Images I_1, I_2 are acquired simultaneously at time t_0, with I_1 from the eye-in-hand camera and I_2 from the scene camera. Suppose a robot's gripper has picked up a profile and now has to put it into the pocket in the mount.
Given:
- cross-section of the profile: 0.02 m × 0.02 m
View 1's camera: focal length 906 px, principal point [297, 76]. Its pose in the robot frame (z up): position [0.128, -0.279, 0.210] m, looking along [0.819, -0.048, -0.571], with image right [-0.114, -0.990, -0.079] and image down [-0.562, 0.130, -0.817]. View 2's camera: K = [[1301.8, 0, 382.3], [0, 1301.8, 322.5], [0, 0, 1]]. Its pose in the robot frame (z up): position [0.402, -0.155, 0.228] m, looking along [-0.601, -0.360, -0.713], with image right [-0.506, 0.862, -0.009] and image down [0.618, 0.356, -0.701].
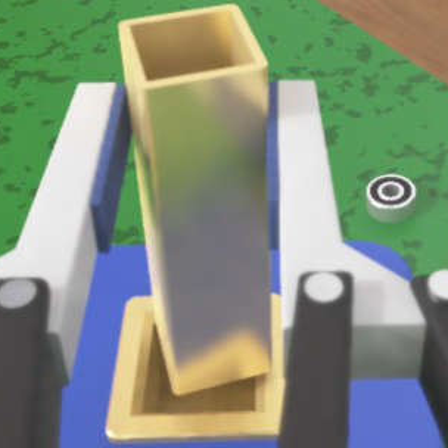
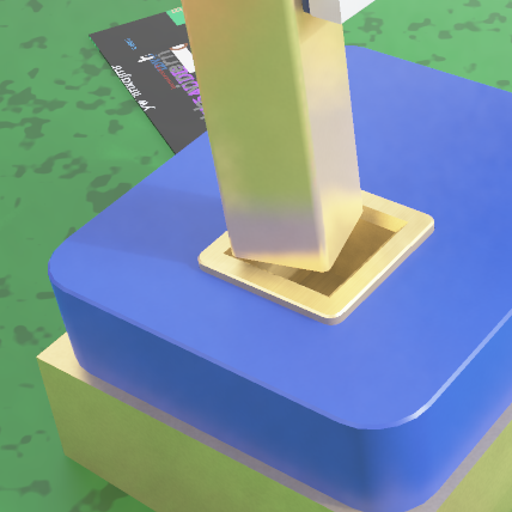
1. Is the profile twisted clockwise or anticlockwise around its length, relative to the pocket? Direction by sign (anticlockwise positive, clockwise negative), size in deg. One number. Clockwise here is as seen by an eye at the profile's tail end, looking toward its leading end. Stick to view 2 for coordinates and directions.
15.8
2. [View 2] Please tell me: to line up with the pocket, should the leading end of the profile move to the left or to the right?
Right
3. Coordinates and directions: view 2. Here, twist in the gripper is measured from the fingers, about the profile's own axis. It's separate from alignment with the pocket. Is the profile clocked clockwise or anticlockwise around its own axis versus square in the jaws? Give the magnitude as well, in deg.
15.8 degrees anticlockwise
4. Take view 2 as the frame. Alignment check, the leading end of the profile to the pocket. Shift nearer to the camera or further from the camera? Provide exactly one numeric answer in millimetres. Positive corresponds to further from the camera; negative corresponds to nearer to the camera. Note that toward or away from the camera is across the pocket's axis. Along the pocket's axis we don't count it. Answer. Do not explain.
0
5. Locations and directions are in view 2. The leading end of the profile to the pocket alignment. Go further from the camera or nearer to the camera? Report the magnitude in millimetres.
0 mm
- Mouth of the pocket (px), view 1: [201, 359]
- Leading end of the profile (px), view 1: [213, 343]
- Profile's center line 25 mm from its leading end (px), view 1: [206, 255]
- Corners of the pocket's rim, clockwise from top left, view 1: [152, 317], [255, 315], [255, 404], [140, 407]
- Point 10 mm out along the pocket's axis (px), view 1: [198, 326]
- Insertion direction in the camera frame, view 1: [0.00, 0.82, 0.57]
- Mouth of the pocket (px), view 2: [316, 237]
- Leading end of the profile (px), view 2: [298, 231]
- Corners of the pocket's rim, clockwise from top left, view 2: [236, 251], [306, 190], [394, 224], [327, 288]
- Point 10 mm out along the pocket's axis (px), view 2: [310, 196]
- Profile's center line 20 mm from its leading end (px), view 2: [284, 145]
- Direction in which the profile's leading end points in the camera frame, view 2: [0.08, 0.73, 0.68]
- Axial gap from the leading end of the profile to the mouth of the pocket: 2 mm
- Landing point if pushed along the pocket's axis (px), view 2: [299, 240]
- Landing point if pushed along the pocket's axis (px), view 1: [213, 349]
